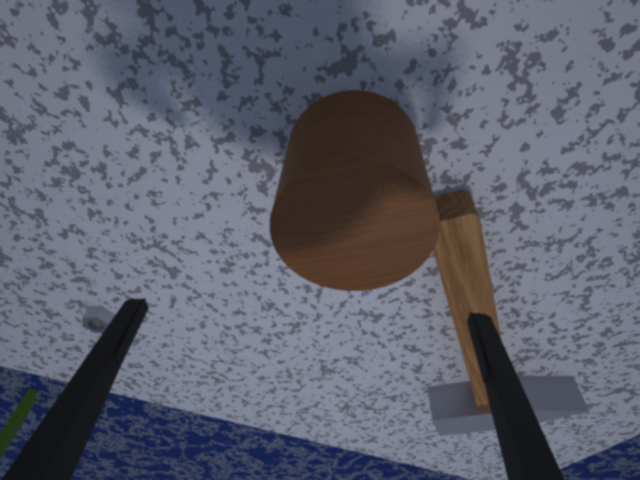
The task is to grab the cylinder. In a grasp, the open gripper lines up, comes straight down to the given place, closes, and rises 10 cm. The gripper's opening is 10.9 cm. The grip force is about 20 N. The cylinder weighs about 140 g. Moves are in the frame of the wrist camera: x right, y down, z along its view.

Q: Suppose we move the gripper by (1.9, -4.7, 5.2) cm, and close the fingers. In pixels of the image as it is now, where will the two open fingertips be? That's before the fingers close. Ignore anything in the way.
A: (234, 185) and (468, 192)

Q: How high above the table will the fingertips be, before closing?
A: 3.2 cm

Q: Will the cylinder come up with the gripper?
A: Yes
